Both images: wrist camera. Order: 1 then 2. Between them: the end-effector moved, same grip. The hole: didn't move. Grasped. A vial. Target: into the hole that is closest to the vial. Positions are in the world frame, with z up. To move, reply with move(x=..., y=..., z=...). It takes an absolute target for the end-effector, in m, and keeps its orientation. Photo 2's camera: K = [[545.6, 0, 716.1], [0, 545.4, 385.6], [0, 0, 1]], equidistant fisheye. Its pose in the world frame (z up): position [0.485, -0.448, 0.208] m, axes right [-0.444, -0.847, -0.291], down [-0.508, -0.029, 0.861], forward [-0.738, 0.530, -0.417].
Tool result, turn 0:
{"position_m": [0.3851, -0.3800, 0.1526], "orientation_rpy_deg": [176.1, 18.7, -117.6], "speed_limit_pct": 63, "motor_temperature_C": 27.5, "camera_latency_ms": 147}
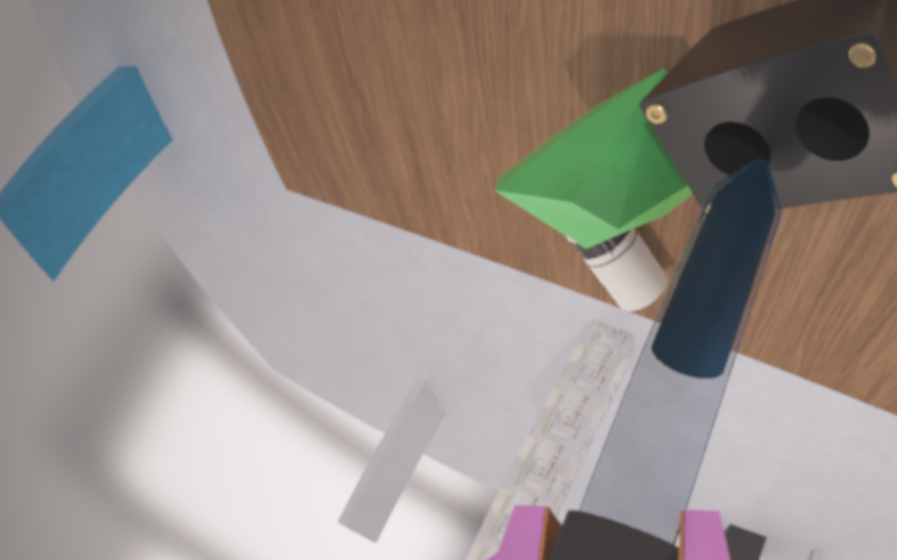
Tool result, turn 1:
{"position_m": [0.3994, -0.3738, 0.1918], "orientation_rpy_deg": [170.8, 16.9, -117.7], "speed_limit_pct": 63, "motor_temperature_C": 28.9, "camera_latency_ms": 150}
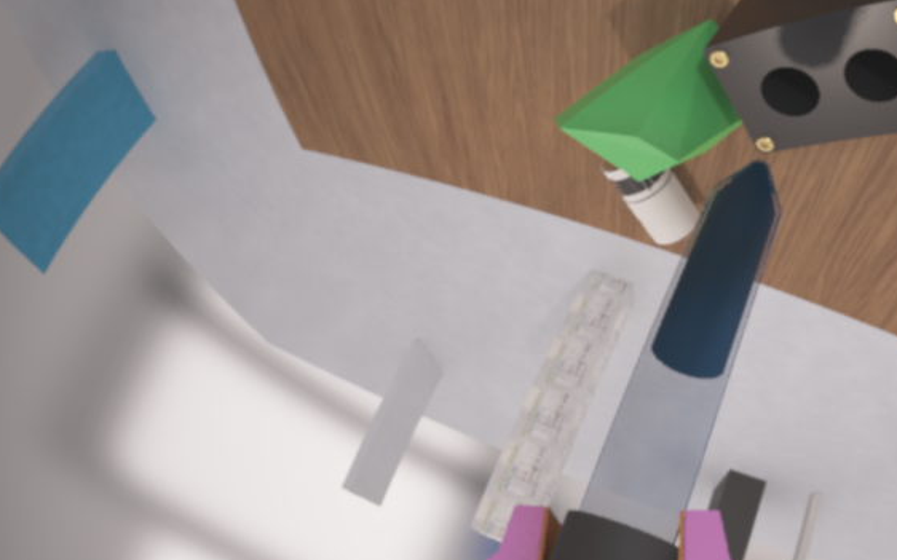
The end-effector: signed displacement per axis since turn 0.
[0.0143, 0.0062, 0.0392]
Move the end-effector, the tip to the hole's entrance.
move(x=0.3993, y=-0.3737, z=0.1484)
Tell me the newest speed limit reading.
63%
